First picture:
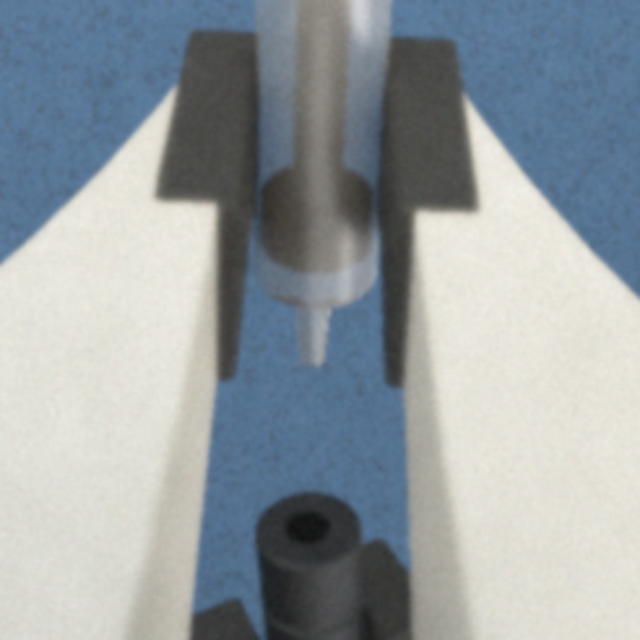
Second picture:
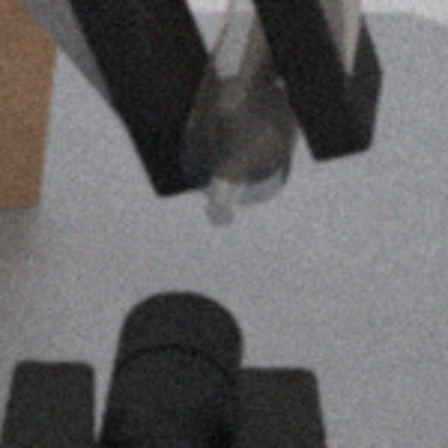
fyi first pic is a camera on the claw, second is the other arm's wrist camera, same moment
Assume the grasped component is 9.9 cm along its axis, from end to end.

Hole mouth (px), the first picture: (307, 527)
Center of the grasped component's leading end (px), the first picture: (310, 357)
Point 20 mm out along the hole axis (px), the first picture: (295, 388)
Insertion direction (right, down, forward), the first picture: [0.07, 0.92, 0.38]
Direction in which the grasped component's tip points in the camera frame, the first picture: [-0.03, 0.91, 0.41]
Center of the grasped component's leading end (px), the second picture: (219, 215)
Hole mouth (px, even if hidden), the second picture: (181, 339)
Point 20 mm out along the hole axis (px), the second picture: (198, 235)
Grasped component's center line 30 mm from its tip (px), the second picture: (256, 81)
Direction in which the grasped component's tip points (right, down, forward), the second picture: [-0.19, 0.60, -0.78]
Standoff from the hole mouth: 0.024 m
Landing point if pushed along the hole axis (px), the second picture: (201, 338)
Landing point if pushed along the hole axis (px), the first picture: (324, 523)

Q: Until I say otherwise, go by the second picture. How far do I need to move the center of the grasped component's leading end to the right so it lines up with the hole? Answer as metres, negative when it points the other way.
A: -0.002

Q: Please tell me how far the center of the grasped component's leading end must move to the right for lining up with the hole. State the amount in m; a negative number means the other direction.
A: -0.002

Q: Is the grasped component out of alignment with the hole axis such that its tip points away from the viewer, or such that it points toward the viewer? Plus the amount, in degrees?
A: Away, 4°

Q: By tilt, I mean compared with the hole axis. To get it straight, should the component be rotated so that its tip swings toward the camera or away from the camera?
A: Toward the camera

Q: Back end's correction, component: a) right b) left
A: b

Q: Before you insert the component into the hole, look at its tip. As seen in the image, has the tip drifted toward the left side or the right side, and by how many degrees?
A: The left side, 4 degrees
